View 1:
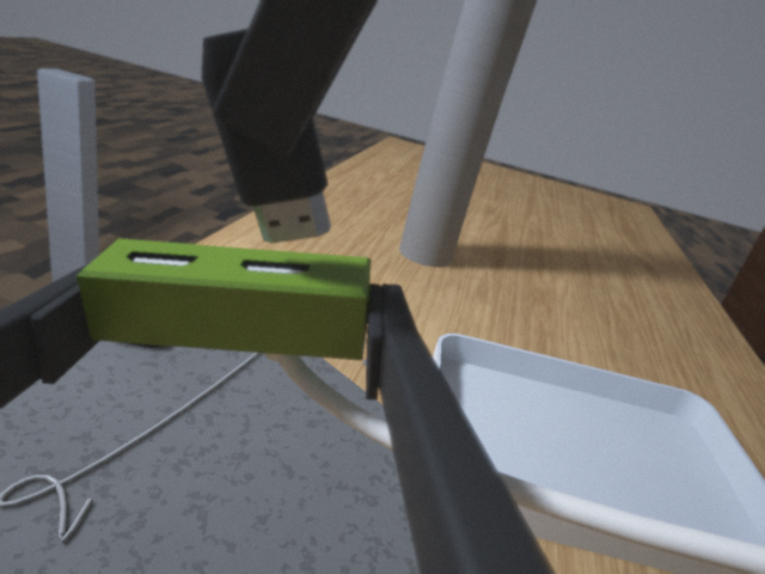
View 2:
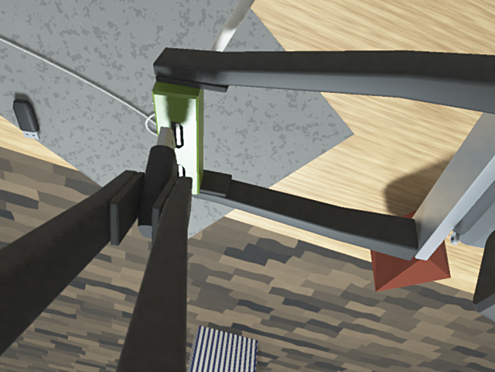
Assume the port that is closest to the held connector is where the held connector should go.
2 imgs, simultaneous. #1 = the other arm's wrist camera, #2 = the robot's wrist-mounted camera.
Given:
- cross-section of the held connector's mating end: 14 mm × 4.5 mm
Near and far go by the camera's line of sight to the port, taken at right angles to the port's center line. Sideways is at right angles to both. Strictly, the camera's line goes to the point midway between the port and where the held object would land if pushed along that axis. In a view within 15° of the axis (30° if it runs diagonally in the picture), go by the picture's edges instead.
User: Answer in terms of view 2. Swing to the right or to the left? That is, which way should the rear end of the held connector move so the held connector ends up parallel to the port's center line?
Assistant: left
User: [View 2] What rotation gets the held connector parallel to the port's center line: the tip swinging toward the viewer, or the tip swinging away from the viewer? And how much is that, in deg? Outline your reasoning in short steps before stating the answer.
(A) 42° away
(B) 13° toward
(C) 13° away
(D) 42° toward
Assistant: Tip at [168, 137]
30 mm back along its center line: [154, 208]
If it were straight, that would be at [150, 197]
The difference has a component of 11.7 px away from the viewer
At about 1.76 px/mm, that's 11.7 / 1.76 = 6.6 mm
Its rear end leans asin(6.6 / 30) = 13° that way, so its tip points toward the viewer
Answer: C
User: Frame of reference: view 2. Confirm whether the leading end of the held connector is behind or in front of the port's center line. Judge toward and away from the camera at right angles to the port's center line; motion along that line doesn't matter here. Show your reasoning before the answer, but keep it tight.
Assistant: View 2: tip at [168, 137], port at [177, 135]
View 1: tip at [296, 236], port at [274, 266]
Let g be the gap along the axis, d the offset away from view 2's camera, and s the offset to the right in view 2
s ≈ -3.2 mm
In view 2 it looks 1.6 mm out along the axis: 0.68 g + 0.74 d + 0.01 s = 1.6
In view 1 it looks 4.7 mm across the axis (right is positive): -0.88 d - 0.48 s = 4.7
Solving: g = 6.3 mm, d = -3.6 mm
Answer: in front
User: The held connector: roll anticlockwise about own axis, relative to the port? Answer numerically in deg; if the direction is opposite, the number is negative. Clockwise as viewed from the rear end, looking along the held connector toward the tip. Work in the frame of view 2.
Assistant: 0
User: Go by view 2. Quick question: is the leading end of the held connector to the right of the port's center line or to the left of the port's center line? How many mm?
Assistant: left, 3.2 mm
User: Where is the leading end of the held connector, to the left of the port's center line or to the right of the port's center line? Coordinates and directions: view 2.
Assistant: left
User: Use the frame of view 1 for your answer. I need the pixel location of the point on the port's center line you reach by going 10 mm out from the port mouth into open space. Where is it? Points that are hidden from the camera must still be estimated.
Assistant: [272, 221]
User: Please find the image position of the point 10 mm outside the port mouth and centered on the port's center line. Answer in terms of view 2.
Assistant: [173, 152]
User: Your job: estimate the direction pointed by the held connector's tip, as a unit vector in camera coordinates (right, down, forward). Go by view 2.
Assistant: [0.06, -0.88, 0.47]
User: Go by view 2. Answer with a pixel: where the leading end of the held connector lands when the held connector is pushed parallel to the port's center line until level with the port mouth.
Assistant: [172, 127]
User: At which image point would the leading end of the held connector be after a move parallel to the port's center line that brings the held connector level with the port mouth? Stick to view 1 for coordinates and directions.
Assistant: [297, 263]
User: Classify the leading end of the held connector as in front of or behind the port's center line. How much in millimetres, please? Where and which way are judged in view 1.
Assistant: behind, 1.1 mm
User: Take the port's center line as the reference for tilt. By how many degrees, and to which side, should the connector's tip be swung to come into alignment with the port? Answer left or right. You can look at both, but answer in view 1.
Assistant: 13 degrees, left
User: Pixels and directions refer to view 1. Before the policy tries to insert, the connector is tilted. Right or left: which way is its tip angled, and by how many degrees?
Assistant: Right, 13 degrees
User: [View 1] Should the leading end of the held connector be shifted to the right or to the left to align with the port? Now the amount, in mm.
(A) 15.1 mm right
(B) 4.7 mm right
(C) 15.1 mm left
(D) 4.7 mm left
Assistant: D
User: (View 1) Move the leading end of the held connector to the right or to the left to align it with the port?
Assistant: left
